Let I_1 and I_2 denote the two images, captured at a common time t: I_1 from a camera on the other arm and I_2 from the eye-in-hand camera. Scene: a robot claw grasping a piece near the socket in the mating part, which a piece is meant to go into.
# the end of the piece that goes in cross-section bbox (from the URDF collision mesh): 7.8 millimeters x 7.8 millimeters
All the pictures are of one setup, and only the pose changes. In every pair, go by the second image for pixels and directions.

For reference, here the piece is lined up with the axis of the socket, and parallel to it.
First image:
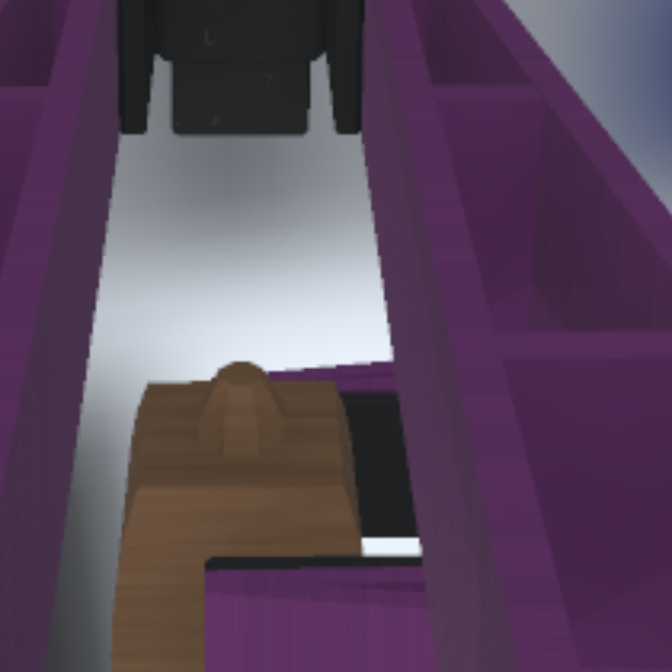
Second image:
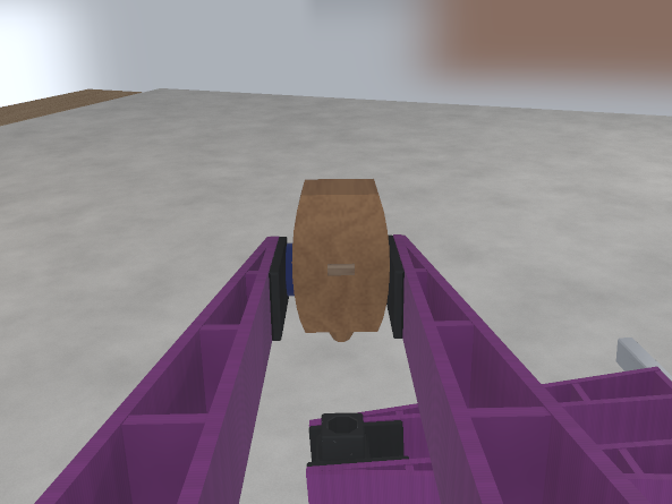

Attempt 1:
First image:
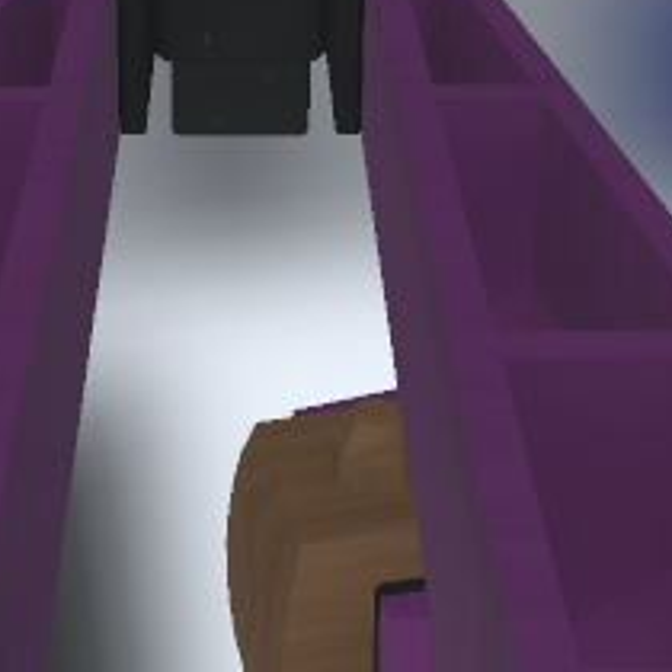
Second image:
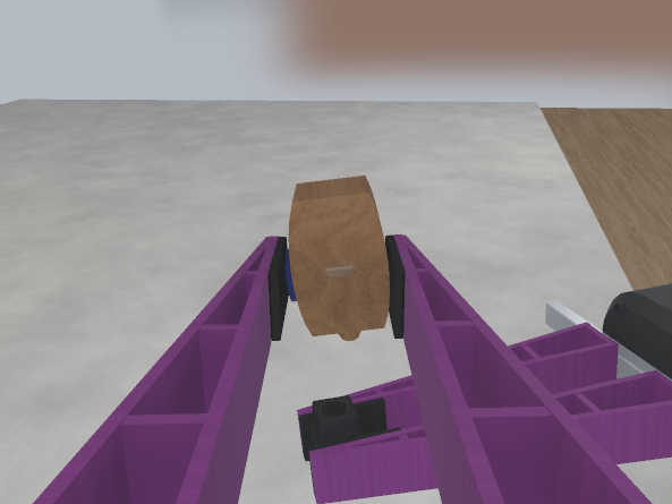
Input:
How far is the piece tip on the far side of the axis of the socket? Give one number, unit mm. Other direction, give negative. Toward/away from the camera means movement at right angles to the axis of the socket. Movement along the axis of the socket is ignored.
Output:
-11.5
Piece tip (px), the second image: [350, 337]

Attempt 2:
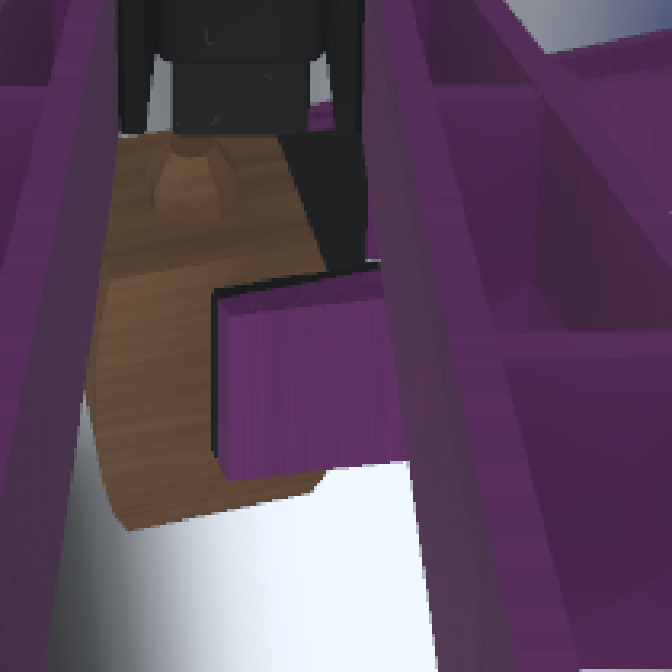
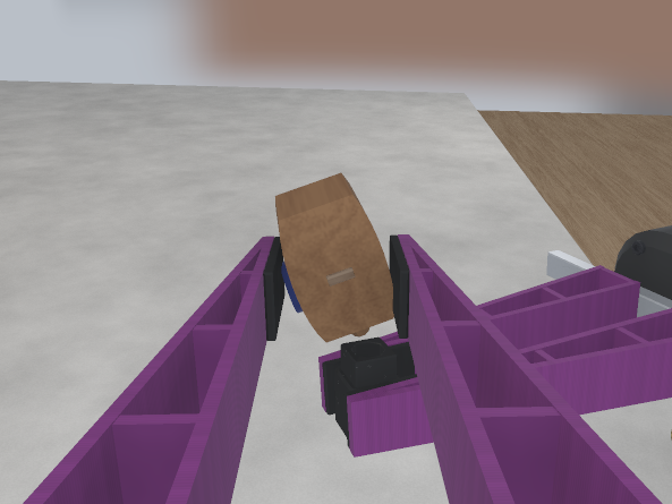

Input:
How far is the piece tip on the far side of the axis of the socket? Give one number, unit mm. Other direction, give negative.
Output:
4.0
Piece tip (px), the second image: [361, 332]

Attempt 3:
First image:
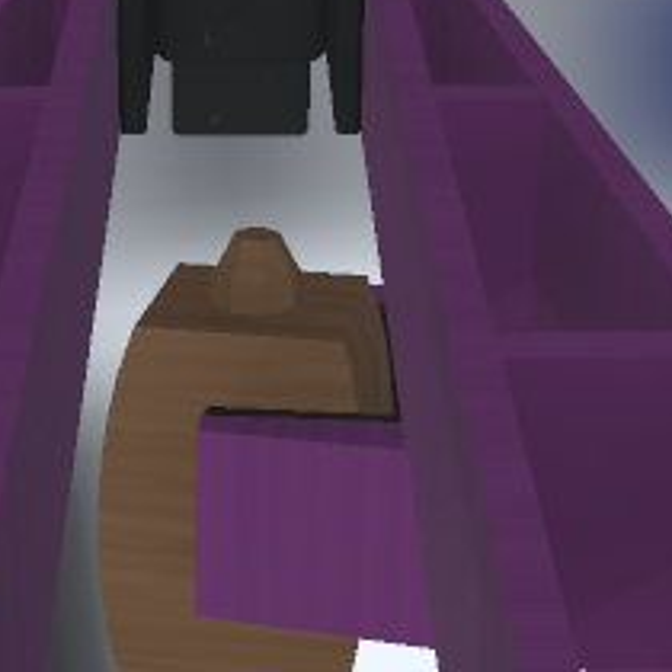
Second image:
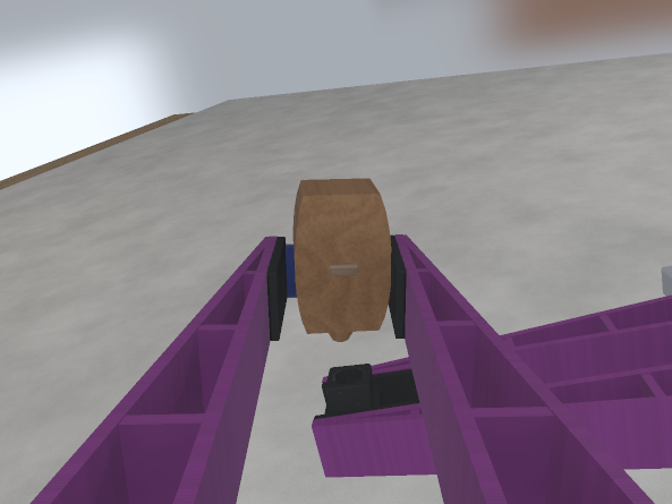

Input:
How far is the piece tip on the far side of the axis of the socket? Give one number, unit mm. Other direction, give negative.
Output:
-1.4
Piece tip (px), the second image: [340, 338]

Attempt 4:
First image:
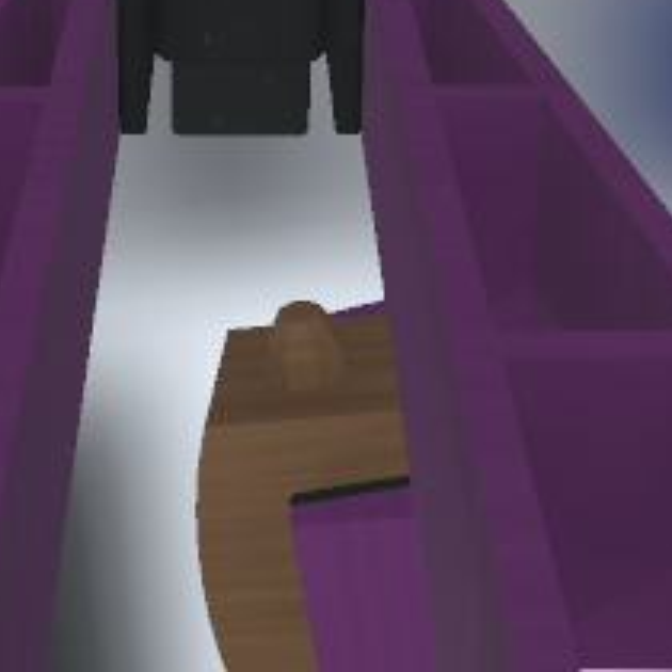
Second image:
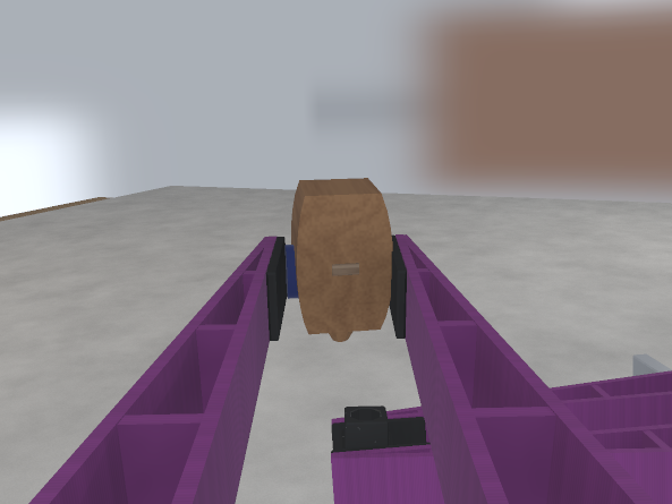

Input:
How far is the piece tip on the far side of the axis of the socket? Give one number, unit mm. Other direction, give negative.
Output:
-5.7
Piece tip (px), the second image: [340, 338]
